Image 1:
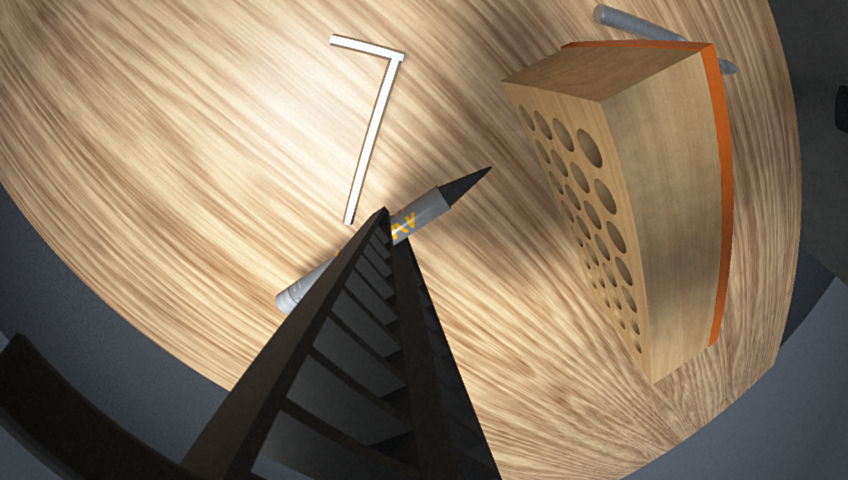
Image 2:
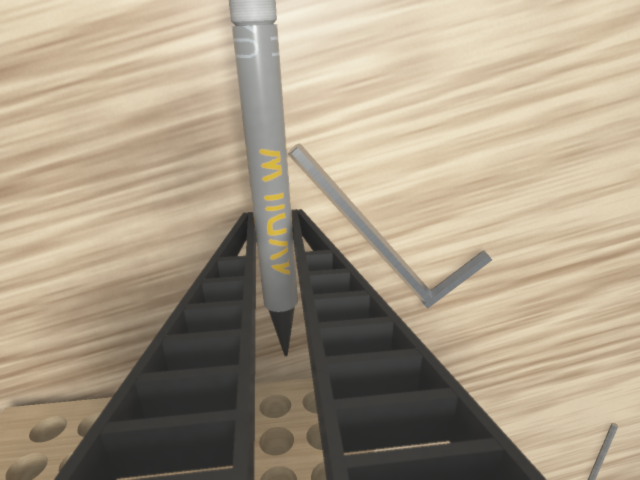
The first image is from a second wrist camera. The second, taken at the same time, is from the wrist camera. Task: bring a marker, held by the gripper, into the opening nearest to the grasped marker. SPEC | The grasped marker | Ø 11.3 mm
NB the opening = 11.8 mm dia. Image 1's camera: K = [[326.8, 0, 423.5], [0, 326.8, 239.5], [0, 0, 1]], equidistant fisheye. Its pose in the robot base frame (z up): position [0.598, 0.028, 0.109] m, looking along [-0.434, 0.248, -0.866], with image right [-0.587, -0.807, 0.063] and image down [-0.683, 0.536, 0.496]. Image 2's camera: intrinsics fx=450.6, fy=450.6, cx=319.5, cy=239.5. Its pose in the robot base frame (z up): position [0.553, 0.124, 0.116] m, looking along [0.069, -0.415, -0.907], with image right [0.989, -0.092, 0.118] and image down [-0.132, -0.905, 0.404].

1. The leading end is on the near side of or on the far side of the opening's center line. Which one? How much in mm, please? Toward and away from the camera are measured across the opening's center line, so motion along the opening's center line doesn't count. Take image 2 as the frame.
0.5 mm to the far side
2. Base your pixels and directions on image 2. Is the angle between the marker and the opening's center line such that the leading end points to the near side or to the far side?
far side
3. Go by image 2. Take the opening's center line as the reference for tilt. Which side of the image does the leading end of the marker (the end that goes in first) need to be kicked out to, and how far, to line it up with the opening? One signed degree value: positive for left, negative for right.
1.6°
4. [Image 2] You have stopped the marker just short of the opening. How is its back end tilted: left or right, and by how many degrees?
Left, 1.6°
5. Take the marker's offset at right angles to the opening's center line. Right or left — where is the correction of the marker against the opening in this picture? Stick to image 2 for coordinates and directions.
Left
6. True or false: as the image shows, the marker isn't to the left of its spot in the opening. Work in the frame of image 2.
True
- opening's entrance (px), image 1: (542, 151)
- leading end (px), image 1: (491, 167)
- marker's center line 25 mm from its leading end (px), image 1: (439, 199)
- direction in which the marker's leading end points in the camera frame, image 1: [0.83, -0.52, -0.19]
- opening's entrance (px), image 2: (275, 405)
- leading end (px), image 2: (286, 355)
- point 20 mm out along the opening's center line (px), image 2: (272, 362)
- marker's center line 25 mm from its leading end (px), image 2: (280, 296)
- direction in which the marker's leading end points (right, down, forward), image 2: [0.04, 0.89, 0.45]
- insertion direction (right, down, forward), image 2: [0.02, 0.91, 0.41]
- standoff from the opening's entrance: 22.2 mm
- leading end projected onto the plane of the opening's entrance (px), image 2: (288, 403)
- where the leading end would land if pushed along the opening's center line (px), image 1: (537, 140)
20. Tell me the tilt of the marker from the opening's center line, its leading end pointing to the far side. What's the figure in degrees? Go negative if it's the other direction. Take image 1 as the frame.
1.6
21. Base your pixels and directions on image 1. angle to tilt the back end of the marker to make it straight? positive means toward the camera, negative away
-1.6°
